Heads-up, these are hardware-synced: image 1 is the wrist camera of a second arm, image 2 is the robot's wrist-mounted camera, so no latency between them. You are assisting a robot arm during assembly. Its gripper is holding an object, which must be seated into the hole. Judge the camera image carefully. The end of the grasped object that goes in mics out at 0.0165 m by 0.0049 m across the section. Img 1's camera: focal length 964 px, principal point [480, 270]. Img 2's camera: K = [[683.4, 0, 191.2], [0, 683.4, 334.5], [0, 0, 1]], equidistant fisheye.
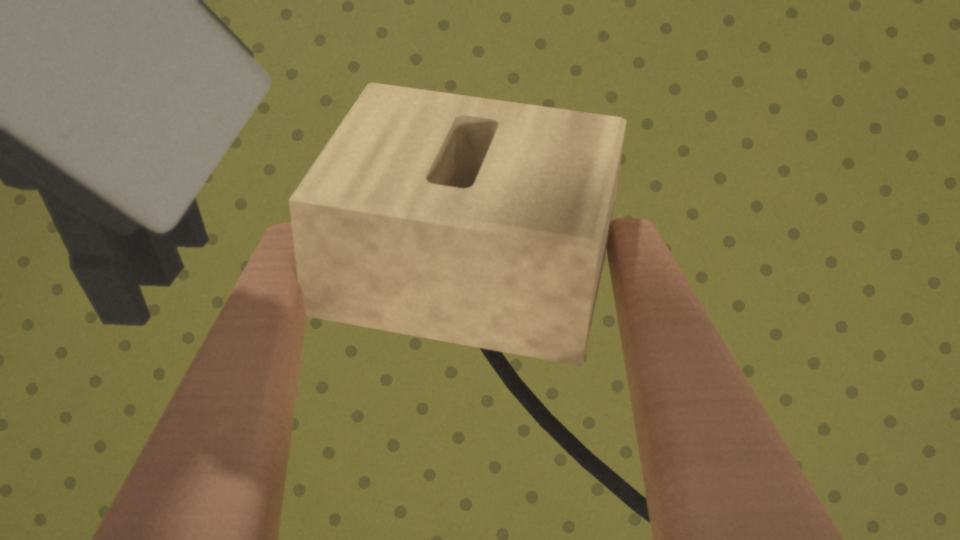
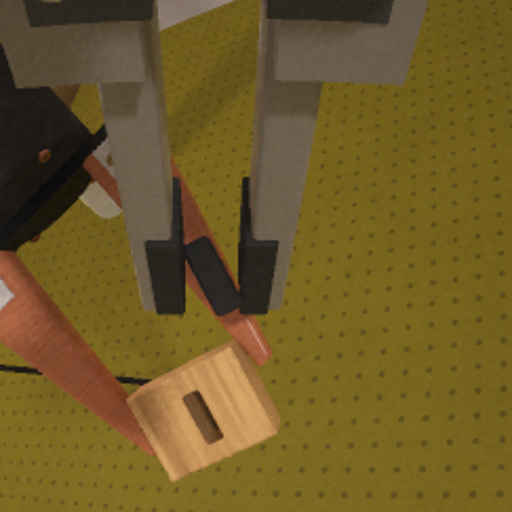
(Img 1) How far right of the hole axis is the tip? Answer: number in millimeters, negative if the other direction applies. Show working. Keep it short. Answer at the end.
Tip at [158, 279], hole at [463, 149]
Gap along the axis ≈ 2.3 mm
Pushed straight in, it lands at [162, 295]
Its miss has a component of 309.0 px left
Scale that way ≈ 8.43 px/mm
Offset = 309.0 / 8.43 = 36.7 mm
Final answer: -36.7

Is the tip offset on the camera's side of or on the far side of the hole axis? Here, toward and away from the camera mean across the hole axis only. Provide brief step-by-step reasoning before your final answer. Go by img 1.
Img 1: tip at [158, 279], hole at [463, 149]
Img 2: tip at [212, 277], hole at [202, 417]
Let g be the gap along the axis, d the offset away from img 1's camera, and s the offset to the right in img 1
s ≈ -36.7 mm
In img 1 it looks -14.5 mm out along the axis: 0.85 g + 0.52 d + 0.09 s = -14.5
In img 2 it looks -19.5 mm across the axis (right is positive): 0.99 d - 0.15 s = -19.5
Solving: g = 2.3 mm, d = -25.3 mm
Final answer: camera's side

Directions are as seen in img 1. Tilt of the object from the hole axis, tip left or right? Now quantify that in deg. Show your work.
Tip at [158, 279]
10 mm back along its center line: [124, 199]
If it were straight, that would be at [140, 201]
The difference has a component of 17.1 px left
At about 10.49 px/mm, that's 17.1 / 10.49 = 1.6 mm
Its rear end leans asin(1.6 / 10) = 9° that way, so its tip points right
Final answer: right, 9 deg

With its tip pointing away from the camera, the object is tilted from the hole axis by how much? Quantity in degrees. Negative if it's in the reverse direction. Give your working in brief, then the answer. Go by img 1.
Tip at [158, 279]
10 mm back along its center line: [124, 199]
If it were straight, that would be at [140, 201]
The difference has a component of 3.9 px away from the camera
At about 5.81 px/mm, that's 3.9 / 5.81 = 0.7 mm
Its rear end leans asin(0.7 / 10) = 4° that way, so its tip points towards the camera
Final answer: -4

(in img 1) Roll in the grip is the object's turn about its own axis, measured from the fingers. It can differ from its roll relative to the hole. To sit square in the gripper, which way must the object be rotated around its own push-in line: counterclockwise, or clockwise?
It must be rotated clockwise, by 28 degrees.

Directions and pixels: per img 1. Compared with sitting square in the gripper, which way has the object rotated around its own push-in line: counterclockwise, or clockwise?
It has rotated counterclockwise, by 28 degrees.
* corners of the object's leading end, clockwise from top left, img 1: [170, 238], [209, 238], [144, 326], [101, 324]
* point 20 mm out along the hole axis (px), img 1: [467, 7]
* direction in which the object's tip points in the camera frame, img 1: [0.14, 0.80, 0.59]
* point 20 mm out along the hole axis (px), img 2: [191, 436]
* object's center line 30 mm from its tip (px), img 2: [212, 276]
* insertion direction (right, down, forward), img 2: [0.18, -0.16, 0.97]
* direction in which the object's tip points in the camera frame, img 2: [0.03, -0.08, 1.00]
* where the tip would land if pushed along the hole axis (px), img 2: [213, 276]

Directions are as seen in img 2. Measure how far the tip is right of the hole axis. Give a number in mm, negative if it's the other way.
3.1

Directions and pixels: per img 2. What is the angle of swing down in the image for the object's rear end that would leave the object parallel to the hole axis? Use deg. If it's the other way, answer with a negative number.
5

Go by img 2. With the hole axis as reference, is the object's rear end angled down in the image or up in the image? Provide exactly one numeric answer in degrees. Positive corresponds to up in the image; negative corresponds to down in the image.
5
